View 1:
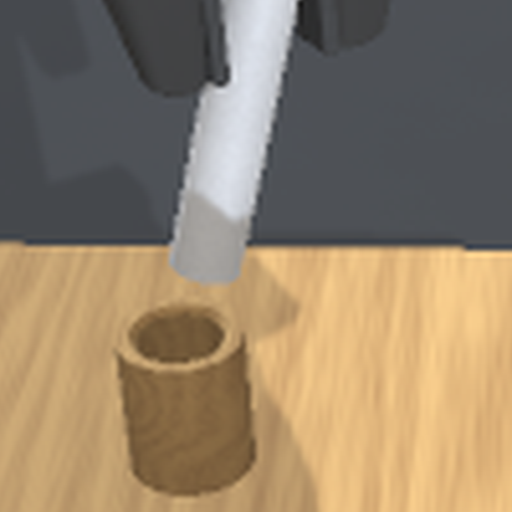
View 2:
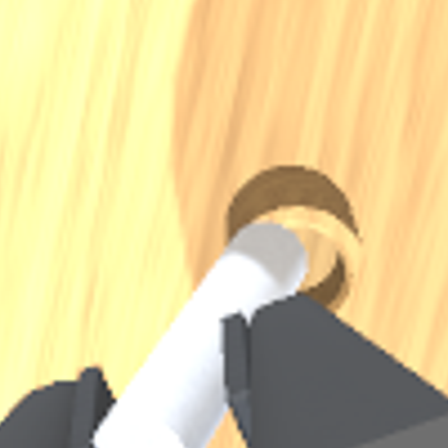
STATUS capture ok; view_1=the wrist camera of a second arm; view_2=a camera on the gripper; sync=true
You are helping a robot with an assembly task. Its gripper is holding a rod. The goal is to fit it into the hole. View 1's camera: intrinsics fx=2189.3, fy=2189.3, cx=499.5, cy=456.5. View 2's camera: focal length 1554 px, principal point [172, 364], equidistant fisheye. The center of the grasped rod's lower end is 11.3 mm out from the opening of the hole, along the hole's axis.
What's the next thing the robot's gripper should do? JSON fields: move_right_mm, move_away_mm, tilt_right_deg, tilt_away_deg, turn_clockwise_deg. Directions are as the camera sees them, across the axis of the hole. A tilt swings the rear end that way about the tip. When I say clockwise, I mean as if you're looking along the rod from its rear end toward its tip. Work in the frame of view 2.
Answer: {"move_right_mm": 2.5, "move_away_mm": 5.6, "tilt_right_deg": 16, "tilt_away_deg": -4, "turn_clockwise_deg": 0}

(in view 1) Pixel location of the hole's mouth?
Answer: [179, 333]

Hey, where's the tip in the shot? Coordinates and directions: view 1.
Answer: [204, 267]

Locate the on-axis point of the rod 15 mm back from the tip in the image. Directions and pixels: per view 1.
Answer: [231, 132]

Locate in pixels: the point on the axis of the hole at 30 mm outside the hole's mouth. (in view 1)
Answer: [151, 82]

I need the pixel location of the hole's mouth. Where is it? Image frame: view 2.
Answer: [296, 275]

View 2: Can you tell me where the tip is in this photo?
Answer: [268, 258]

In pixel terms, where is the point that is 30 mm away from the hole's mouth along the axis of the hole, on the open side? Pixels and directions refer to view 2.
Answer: [313, 391]

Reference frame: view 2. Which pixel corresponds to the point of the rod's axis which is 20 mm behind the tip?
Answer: [205, 356]

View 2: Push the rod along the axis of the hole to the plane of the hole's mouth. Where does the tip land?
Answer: [264, 224]

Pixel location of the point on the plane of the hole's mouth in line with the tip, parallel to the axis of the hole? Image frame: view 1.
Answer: [213, 357]

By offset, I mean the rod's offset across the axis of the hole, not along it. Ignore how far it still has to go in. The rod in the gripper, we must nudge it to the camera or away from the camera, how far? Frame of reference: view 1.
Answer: Away from the camera, 5 mm.

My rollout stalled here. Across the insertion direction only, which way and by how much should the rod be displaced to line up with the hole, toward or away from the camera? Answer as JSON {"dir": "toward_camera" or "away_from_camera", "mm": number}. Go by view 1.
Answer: {"dir": "away_from_camera", "mm": 5}
